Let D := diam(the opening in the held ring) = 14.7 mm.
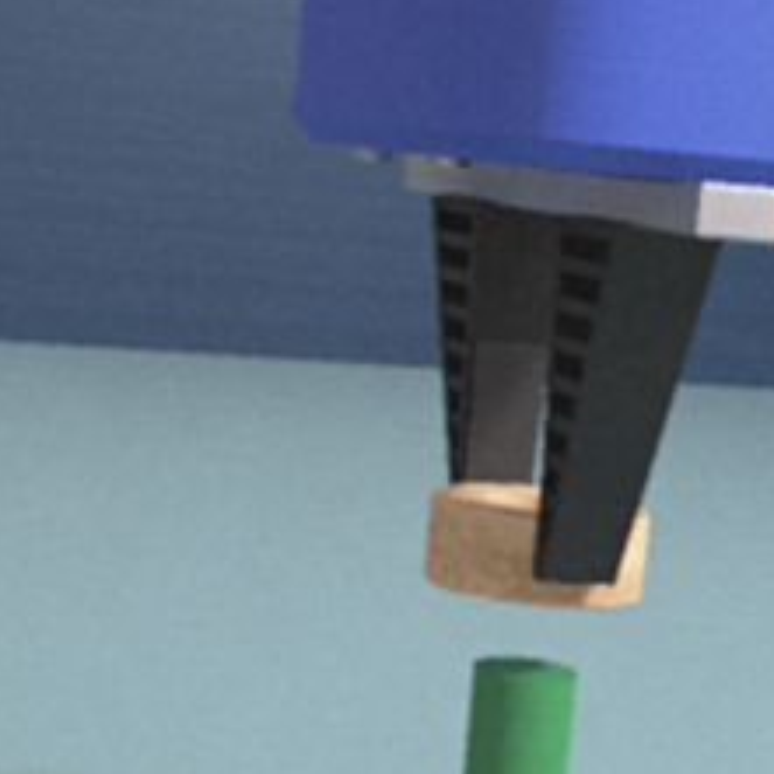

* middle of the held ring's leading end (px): (531, 586)
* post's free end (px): (525, 668)
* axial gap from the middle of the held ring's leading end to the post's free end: 11 mm

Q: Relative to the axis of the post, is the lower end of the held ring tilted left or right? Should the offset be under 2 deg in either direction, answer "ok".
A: ok

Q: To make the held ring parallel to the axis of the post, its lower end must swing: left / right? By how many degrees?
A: 0 deg

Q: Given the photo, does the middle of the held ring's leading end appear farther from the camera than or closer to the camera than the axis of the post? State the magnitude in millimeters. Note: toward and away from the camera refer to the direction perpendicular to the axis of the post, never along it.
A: Hard to tell from this view: somewhere between 2 mm closer and 8 mm farther. I'd look again from closer, or from another side.
